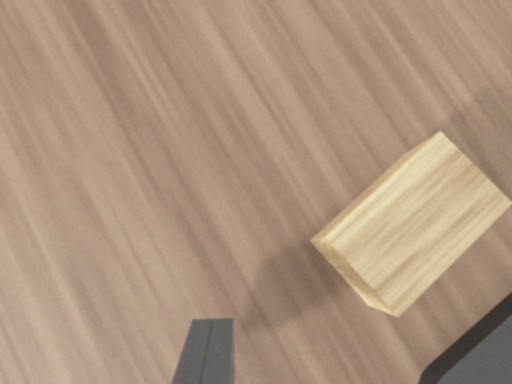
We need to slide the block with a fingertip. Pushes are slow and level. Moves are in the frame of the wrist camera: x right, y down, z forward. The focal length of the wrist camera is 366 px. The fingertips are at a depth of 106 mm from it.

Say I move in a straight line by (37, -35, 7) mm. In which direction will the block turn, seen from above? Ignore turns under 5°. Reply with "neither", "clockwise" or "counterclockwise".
clockwise

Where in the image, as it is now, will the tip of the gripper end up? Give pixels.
(338, 223)
